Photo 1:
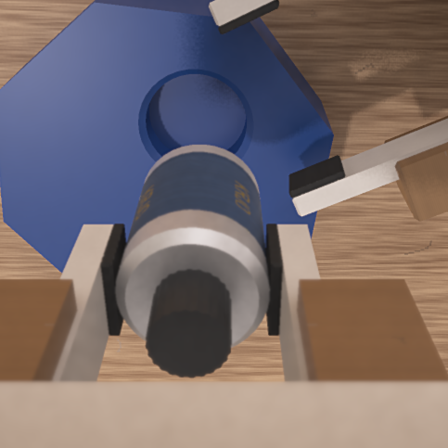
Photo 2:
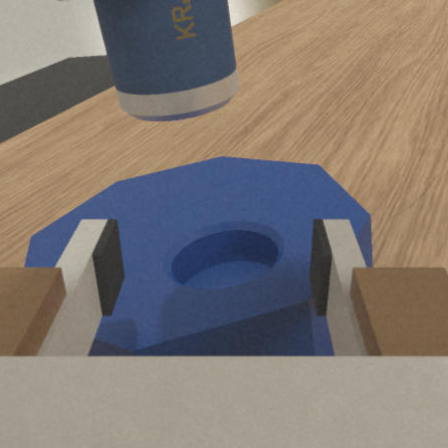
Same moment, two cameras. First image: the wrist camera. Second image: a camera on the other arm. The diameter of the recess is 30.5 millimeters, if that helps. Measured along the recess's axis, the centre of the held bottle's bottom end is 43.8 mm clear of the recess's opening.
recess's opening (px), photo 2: [223, 252]
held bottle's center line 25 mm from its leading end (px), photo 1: [196, 248]
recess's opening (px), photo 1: [195, 126]
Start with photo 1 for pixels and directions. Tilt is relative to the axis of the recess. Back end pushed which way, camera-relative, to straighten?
Away from the camera.
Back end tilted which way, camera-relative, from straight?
Toward the camera.
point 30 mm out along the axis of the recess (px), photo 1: [190, 169]
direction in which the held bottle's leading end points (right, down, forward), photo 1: [0.00, -0.50, 0.87]
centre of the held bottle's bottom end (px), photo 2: [181, 103]
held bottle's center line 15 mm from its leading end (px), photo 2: [168, 36]
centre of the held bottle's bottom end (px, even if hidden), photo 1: [201, 196]
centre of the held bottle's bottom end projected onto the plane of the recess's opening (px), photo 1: [207, 129]
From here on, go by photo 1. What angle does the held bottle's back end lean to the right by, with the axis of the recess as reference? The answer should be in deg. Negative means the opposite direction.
0.0
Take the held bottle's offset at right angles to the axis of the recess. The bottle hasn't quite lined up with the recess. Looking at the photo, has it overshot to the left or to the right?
It has overshot to the right.
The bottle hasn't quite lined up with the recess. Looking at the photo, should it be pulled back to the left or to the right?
It should be pulled back to the left.
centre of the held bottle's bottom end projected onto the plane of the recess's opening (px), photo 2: [215, 258]
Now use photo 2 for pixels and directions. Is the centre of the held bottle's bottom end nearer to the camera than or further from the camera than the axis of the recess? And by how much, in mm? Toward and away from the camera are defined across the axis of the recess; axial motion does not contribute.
2 mm nearer
